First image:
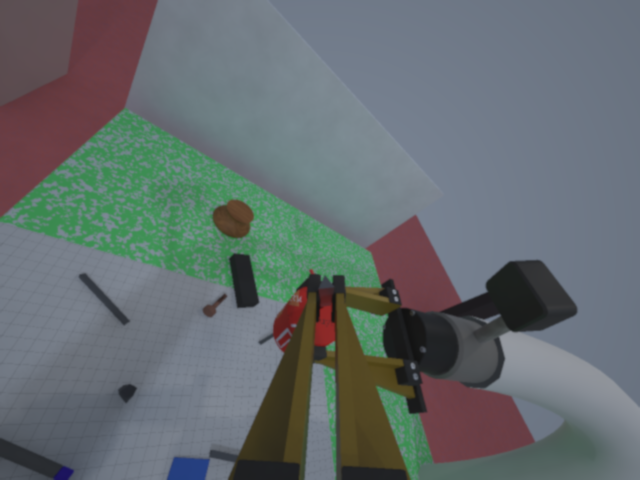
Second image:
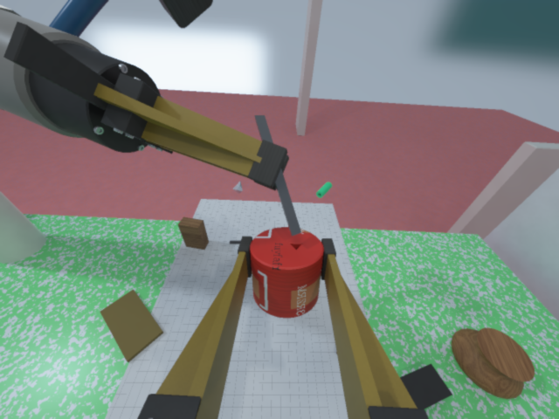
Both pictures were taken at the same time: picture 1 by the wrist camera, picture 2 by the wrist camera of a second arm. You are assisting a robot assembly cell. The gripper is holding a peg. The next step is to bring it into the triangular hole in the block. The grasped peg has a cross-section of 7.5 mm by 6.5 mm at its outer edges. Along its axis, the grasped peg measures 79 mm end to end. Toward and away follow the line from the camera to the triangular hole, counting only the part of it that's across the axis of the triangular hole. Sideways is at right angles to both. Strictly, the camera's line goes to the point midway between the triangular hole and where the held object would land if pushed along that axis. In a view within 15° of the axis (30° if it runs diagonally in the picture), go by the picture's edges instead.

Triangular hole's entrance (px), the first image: [318, 306]
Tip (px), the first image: [325, 303]
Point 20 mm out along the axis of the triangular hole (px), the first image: [329, 295]
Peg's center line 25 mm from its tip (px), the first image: [325, 299]
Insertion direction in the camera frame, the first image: [-0.43, 0.59, 0.68]
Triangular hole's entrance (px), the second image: [296, 245]
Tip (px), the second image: [295, 234]
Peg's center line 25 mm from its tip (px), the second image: [283, 196]
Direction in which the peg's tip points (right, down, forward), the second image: [0.30, 0.95, -0.06]
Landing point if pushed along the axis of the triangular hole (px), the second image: [294, 246]
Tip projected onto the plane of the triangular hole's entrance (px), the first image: [320, 308]
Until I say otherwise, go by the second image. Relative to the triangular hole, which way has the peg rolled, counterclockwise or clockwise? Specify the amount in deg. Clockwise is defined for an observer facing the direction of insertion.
21 degrees clockwise
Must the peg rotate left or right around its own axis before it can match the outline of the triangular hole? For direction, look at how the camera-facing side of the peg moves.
Right
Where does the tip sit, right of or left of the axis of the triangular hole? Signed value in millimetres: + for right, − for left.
-1
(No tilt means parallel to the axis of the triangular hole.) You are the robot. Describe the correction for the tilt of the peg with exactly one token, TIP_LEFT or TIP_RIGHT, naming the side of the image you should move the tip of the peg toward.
TIP_LEFT
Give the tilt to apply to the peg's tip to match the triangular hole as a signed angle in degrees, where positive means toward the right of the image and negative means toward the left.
-20°
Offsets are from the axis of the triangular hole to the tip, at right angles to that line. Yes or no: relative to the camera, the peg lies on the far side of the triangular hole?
No
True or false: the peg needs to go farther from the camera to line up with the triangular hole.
True
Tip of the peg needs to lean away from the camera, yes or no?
Yes
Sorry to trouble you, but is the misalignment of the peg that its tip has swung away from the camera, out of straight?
No
